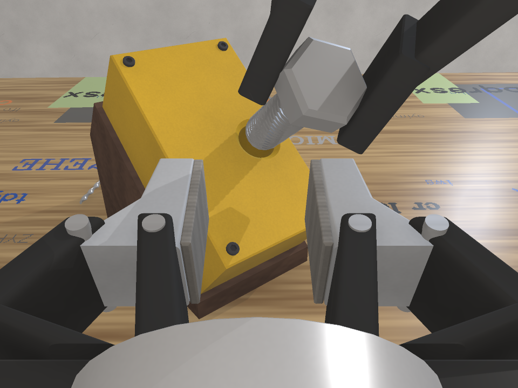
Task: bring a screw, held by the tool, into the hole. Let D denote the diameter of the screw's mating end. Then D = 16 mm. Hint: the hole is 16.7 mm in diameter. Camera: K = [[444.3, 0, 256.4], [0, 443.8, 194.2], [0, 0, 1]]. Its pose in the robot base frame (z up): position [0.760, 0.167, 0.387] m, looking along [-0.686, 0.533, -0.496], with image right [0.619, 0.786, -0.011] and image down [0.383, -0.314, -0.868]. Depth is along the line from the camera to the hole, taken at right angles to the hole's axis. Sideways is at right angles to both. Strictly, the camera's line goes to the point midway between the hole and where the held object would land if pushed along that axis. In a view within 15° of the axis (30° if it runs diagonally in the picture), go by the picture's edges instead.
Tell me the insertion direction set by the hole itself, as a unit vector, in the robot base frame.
[-0.62, 0.00, -0.79]
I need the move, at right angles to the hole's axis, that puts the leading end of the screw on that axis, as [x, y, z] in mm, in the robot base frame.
[-0.1, 0.3, 0.0]
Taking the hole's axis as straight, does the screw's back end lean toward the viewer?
Yes
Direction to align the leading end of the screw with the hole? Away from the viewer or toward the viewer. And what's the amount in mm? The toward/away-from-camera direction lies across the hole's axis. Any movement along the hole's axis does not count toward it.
0.3 mm away
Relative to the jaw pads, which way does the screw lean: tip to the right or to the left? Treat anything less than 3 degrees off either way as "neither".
Left
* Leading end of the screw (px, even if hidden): (262, 132)
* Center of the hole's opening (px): (258, 138)
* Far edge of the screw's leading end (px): (271, 120)
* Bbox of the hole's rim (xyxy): [240, 122, 276, 155]
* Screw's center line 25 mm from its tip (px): (286, 113)
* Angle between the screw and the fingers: 28 degrees
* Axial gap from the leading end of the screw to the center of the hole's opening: 4.9 mm
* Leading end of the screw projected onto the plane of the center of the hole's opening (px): (258, 138)
